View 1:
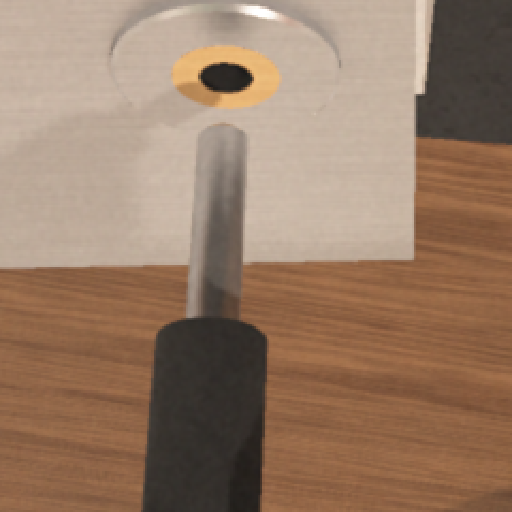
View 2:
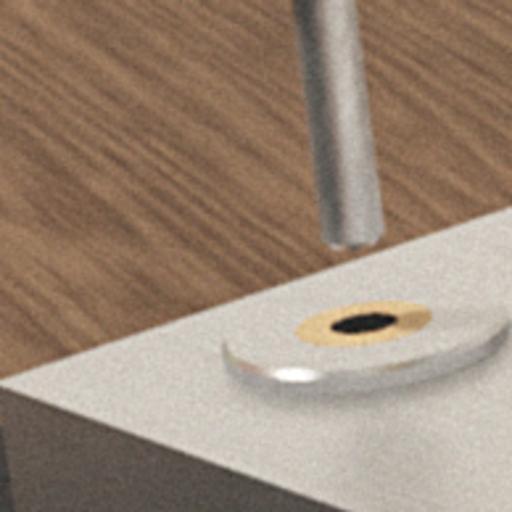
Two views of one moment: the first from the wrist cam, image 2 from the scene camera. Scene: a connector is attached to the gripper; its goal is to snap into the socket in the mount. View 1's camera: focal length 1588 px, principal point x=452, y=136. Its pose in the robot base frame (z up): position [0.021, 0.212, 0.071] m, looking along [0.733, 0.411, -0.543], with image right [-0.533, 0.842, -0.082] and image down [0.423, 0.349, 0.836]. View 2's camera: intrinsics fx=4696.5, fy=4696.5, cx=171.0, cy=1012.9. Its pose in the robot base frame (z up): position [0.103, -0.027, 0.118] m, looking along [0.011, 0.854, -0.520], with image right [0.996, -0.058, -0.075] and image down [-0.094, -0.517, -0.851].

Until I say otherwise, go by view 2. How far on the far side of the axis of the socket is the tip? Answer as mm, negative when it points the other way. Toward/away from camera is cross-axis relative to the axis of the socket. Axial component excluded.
0
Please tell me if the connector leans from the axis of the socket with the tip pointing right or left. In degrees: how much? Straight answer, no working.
0°
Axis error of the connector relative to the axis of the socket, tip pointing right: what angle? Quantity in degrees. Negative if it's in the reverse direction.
0
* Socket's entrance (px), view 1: x=226, y=77
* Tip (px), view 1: x=223, y=132
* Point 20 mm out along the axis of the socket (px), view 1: x=214, y=301
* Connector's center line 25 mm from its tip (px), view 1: x=206, y=432
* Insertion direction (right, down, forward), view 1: [-0.04, -0.84, 0.54]
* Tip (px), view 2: x=353, y=243
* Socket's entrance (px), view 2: x=363, y=324
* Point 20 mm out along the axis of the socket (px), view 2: x=323, y=12
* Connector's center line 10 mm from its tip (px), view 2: x=334, y=88
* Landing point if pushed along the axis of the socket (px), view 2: x=363, y=323
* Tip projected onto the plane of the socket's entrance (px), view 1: x=226, y=77
